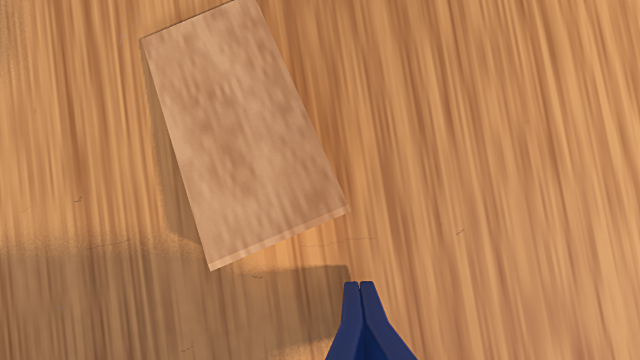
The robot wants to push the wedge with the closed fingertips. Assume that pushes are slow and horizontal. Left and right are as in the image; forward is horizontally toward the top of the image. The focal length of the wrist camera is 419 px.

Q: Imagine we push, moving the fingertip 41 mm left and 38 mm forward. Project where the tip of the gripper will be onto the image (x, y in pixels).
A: (233, 195)

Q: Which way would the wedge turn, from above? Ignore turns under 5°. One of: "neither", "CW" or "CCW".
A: CW
